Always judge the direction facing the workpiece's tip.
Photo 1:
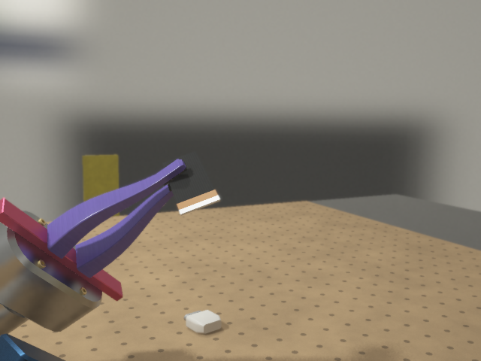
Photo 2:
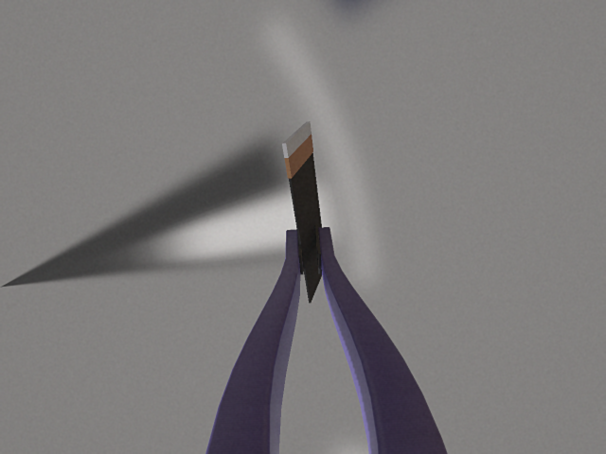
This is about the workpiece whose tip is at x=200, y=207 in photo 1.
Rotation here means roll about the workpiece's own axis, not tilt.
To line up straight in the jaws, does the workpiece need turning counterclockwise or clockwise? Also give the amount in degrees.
Counterclockwise, 18.9 degrees
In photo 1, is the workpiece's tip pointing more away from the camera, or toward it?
Toward
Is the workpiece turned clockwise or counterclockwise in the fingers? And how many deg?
Clockwise, 18.9 degrees
